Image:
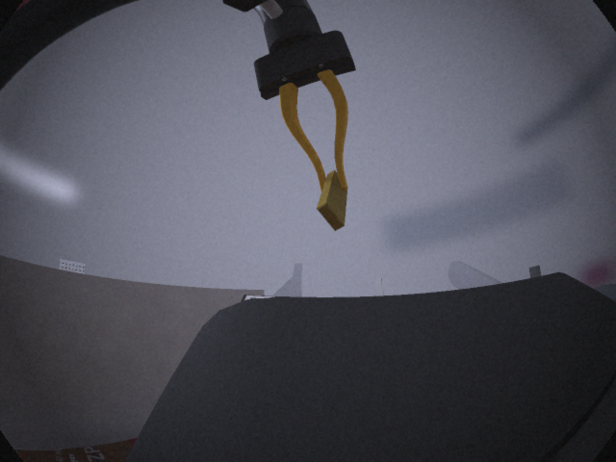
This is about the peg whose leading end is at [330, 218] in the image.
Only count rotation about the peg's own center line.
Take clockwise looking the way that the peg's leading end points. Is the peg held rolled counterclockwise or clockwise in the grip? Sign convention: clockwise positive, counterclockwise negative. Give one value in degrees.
+20
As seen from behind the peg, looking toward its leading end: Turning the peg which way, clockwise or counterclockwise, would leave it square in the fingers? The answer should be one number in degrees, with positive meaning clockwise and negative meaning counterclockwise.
-20
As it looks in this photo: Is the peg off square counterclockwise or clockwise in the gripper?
Counterclockwise
